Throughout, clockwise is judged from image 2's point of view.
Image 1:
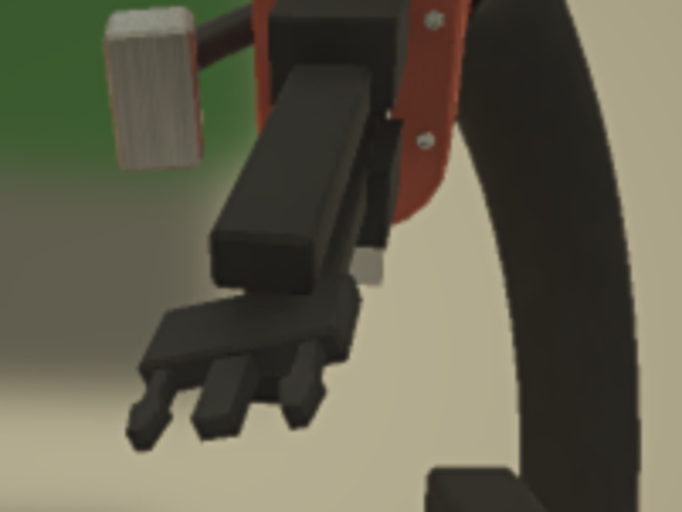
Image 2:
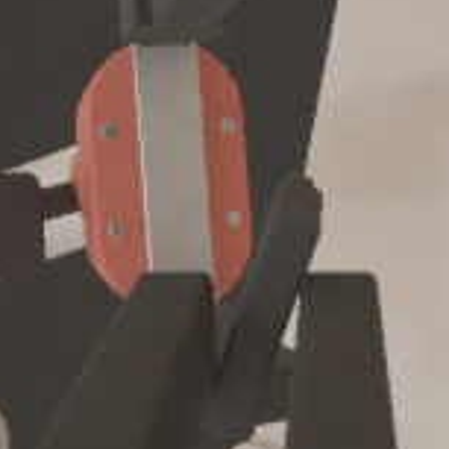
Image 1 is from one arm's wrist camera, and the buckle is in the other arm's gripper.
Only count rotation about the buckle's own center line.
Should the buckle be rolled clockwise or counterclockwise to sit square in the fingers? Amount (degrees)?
counterclockwise, 19°
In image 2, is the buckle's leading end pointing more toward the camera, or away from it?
away
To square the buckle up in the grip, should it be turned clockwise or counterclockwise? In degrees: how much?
counterclockwise, 19°
